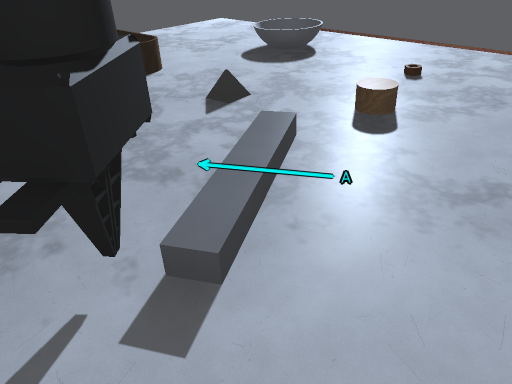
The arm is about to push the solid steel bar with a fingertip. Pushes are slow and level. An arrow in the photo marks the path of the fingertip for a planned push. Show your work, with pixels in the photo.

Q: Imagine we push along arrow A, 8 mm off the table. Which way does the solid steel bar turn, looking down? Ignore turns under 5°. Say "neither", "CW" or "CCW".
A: Center of mass: (247, 174)
Path: (332, 176) to (200, 164)
Looking along the push, its line passes 13 mm right of the center of mass.
Pushing on the right turns it counterclockwise.
Answer: CCW
